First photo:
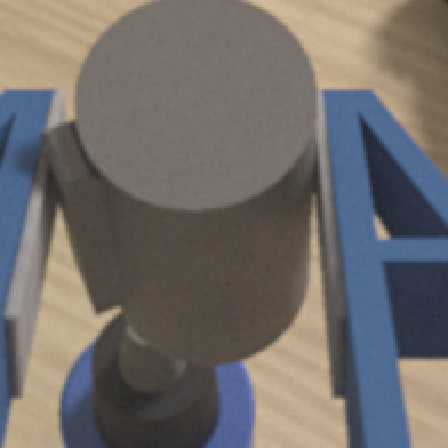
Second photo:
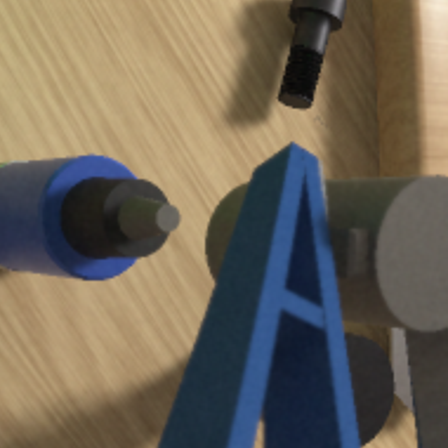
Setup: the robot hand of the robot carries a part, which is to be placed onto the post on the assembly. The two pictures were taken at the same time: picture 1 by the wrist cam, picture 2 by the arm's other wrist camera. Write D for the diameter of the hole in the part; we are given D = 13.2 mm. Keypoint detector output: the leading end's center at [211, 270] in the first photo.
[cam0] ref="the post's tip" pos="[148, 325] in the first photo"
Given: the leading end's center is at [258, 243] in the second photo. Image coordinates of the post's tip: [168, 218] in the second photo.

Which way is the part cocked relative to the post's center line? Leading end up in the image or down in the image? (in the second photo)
up

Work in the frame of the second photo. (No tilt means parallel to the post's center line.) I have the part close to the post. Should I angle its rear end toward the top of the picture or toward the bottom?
Top

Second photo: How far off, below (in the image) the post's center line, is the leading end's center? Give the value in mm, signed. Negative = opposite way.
3

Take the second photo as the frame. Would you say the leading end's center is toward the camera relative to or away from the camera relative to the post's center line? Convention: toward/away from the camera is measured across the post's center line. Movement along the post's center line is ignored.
away

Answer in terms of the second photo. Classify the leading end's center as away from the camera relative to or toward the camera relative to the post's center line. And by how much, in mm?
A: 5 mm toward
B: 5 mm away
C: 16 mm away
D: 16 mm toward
B

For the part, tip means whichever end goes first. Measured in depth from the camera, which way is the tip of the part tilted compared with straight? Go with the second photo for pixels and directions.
Away from the camera

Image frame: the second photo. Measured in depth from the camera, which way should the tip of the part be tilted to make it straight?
Toward the camera
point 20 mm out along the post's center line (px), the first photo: [138, 222]
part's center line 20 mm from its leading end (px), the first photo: [202, 165]
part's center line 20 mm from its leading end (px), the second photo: [365, 250]
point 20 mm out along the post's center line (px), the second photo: [261, 216]
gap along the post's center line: 13 mm
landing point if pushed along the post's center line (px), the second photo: [197, 242]
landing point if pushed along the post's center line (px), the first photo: [212, 335]
